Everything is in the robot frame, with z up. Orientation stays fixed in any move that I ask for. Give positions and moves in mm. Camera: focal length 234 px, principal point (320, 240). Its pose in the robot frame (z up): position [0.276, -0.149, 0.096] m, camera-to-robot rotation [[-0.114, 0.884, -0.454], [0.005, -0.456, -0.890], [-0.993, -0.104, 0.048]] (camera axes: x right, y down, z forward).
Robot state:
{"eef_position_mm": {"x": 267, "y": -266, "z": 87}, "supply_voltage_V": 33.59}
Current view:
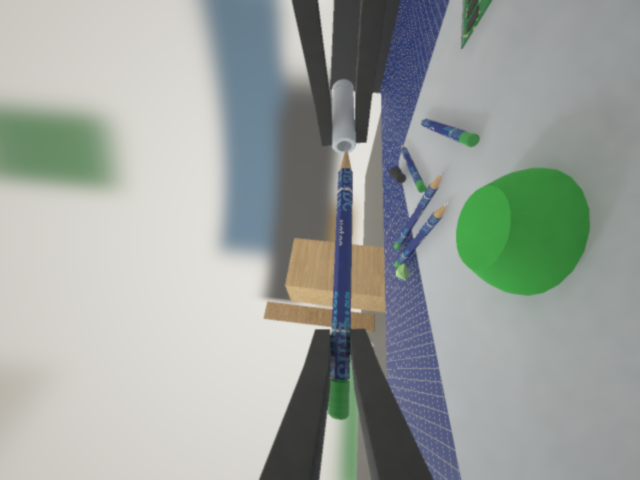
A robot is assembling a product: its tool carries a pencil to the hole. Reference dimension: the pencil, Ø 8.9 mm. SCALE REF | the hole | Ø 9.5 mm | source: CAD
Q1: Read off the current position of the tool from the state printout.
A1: {"x": 267, "y": -266, "z": 87}
